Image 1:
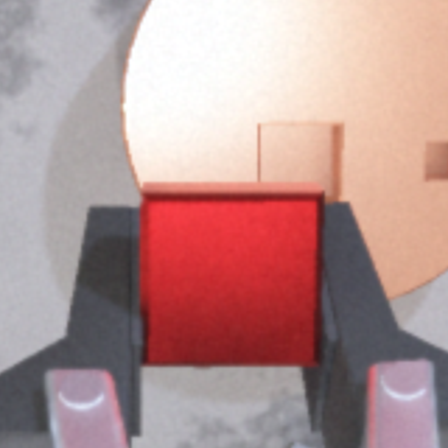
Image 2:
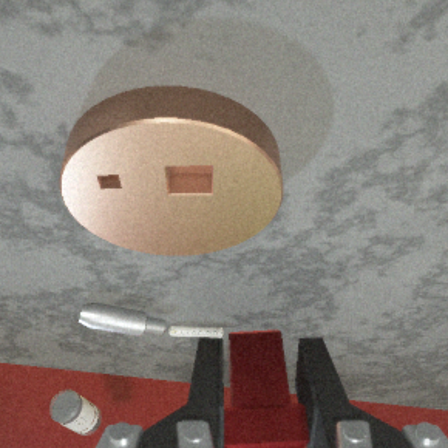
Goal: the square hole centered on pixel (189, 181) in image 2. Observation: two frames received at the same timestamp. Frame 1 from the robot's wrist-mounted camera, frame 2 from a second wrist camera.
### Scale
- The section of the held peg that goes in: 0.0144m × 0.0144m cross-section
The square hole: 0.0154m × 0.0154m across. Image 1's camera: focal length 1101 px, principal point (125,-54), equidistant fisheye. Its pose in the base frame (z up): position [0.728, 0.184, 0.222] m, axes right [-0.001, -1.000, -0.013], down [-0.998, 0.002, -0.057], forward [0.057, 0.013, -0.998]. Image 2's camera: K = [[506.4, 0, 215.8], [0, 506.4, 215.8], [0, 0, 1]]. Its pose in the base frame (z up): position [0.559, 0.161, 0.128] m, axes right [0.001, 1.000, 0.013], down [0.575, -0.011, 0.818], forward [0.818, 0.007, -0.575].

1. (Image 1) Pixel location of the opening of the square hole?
(300,165)
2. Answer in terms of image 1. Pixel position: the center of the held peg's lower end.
(223,232)
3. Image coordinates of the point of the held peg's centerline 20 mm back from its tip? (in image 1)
(229,264)
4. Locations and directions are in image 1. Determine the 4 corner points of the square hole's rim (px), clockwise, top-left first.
(260,125), (341,124), (339,203), (260,205)
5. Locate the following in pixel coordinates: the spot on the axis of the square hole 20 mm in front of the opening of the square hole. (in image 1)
(317,181)
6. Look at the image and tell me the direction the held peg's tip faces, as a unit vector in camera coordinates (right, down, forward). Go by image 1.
[0.06, 0.07, 1.00]
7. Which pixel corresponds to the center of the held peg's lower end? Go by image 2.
(253,339)
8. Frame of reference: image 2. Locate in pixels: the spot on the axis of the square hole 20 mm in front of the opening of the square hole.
(188,228)
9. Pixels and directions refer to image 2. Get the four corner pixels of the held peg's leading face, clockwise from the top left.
(231,332), (277,329), (273,345), (230,348)
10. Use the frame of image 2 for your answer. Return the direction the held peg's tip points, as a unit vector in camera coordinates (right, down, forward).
[-0.06, -0.83, 0.56]
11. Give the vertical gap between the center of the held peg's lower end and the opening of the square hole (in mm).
58.6 mm
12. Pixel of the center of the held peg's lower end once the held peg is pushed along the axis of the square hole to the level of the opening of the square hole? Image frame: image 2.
(244,179)
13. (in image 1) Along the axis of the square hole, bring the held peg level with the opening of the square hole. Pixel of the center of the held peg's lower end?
(200,170)
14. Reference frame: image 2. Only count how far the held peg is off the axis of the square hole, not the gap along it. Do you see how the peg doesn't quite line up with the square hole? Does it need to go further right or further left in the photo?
It needs to go further left.
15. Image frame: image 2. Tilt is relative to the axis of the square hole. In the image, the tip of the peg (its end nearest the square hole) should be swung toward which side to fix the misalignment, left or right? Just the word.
right
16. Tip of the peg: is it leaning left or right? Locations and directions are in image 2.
Left.
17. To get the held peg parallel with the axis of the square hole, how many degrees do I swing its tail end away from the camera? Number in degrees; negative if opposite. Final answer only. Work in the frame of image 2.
-1
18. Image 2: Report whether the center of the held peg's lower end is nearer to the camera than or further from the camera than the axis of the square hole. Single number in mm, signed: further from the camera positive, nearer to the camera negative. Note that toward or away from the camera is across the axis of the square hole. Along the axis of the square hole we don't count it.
-0.6
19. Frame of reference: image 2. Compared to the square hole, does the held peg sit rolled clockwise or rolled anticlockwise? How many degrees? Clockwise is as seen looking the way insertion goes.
0 deg
